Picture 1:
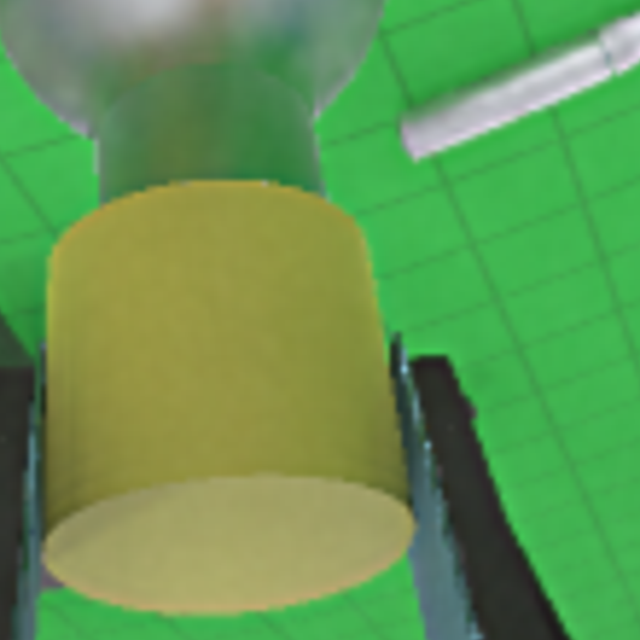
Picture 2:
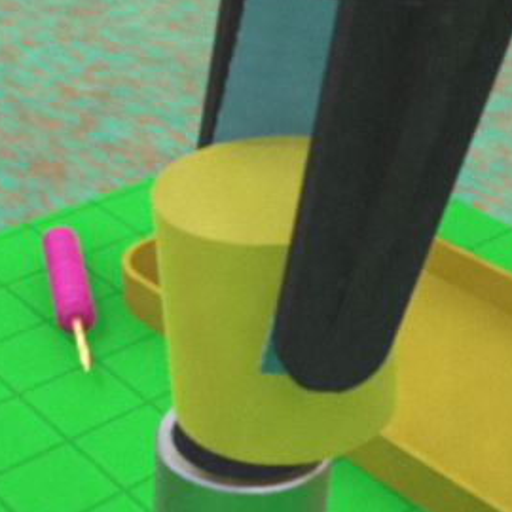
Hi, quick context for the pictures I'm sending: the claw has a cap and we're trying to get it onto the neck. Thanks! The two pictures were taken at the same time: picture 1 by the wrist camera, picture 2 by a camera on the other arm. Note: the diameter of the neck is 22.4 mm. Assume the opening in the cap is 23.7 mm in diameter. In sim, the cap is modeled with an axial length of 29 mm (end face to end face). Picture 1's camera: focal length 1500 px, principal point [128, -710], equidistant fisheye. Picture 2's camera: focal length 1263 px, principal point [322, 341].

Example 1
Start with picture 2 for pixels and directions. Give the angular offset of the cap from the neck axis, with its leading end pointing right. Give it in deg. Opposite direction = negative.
6

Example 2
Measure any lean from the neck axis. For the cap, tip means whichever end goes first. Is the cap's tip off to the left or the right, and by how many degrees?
The right, 6°

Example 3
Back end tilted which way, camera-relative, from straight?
Toward the camera.

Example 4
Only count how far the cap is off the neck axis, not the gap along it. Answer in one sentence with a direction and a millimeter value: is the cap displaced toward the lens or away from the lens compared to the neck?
It is displaced 3.5 mm away from the lens.

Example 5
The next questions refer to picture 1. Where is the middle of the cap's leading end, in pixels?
[208, 270]

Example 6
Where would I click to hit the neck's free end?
[220, 278]

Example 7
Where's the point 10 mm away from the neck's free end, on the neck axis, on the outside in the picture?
[228, 356]

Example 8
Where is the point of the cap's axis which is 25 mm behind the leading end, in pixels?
[226, 507]

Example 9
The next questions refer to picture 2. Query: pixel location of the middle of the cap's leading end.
[285, 396]

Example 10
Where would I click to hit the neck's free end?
[245, 435]

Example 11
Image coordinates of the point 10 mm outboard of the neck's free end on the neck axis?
[249, 367]

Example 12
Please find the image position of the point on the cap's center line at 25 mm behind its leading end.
[277, 218]

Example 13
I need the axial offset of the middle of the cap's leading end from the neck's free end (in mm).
3.9 mm

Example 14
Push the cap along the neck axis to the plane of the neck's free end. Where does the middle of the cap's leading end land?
[283, 422]

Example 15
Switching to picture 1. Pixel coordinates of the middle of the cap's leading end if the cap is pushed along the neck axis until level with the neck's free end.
[205, 239]

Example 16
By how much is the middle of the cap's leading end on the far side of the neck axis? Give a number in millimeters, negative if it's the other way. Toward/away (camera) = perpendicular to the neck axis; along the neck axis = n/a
-5.8

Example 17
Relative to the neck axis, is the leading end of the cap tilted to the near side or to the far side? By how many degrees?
Near side, 7°

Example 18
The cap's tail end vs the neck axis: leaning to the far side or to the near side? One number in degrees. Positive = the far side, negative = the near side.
7
